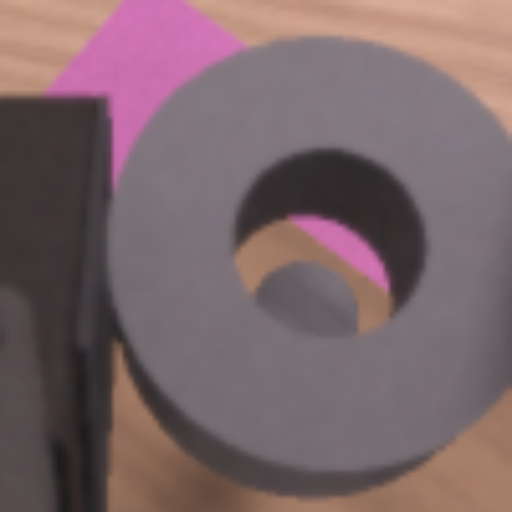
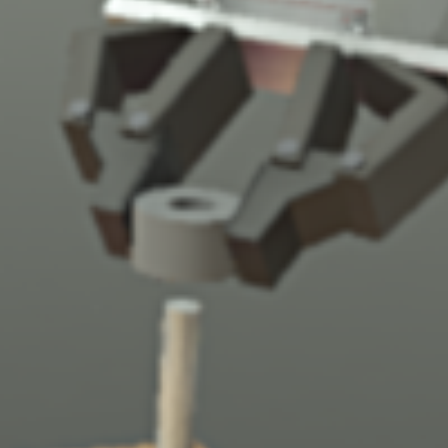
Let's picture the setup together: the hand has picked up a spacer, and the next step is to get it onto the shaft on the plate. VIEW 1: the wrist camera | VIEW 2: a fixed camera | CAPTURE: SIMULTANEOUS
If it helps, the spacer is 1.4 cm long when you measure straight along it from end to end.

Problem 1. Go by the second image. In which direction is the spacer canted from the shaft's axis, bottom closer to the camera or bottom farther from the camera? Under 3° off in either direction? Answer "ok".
ok
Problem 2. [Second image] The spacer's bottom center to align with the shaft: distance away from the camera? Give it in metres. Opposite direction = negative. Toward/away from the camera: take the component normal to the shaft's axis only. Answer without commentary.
-0.0004
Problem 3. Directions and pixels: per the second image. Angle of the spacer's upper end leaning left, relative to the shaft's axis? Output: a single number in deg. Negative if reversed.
1.2
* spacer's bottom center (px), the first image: (307, 298)
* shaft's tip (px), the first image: (304, 315)
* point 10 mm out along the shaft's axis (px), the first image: (315, 283)
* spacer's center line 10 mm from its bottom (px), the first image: (322, 258)
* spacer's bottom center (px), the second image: (189, 266)
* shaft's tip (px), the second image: (183, 306)
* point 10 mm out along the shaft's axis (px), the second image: (185, 262)
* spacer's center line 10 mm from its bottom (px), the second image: (191, 221)
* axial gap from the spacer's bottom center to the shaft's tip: 0.0090 m
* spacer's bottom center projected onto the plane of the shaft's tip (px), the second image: (186, 305)
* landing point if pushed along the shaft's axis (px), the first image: (297, 326)
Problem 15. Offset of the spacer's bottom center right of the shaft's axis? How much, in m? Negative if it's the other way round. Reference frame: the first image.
-0.0005
